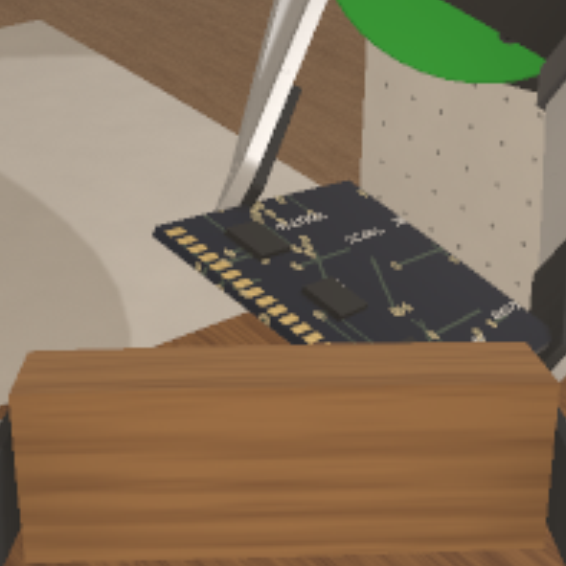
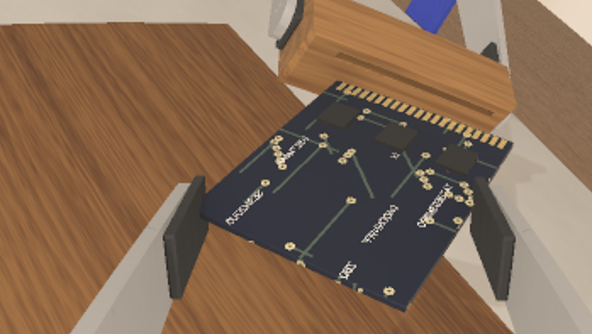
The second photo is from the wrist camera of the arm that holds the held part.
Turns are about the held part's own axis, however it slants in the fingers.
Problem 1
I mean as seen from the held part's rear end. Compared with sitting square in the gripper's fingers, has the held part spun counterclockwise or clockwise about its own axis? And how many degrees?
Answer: Clockwise, 3°
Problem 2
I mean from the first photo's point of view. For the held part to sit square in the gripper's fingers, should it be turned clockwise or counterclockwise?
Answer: Clockwise
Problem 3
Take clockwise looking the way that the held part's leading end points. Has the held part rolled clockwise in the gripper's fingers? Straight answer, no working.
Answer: Yes
